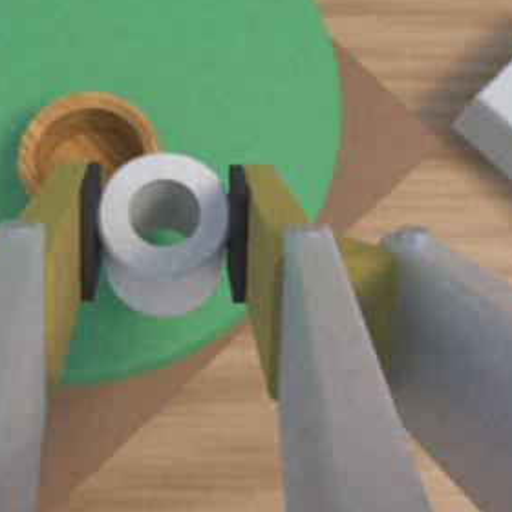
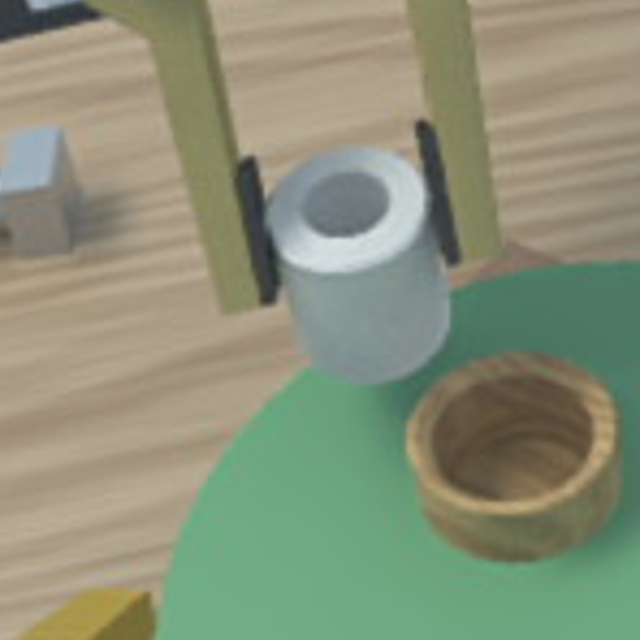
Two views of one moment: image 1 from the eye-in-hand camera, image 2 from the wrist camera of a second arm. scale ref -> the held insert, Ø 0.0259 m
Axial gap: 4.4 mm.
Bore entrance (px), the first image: (88, 156)
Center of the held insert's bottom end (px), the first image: (163, 259)
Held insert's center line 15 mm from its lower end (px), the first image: (164, 236)
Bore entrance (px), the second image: (510, 428)
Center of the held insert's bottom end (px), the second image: (373, 321)
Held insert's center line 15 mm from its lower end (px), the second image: (359, 262)
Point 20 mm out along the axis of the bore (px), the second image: (497, 341)
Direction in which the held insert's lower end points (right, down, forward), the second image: [0.01, 0.61, 0.79]
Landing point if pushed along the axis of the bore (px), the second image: (377, 339)
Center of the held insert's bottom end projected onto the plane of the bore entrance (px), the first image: (163, 263)
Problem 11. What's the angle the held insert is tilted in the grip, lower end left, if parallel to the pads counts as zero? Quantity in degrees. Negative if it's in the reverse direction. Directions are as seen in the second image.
0
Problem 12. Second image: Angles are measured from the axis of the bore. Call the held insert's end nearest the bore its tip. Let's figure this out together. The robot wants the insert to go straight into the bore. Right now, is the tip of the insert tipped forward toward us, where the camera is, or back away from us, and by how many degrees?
Back away from us, 6 degrees.
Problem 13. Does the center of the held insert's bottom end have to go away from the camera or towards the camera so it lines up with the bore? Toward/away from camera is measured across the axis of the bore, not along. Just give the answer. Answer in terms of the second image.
Towards
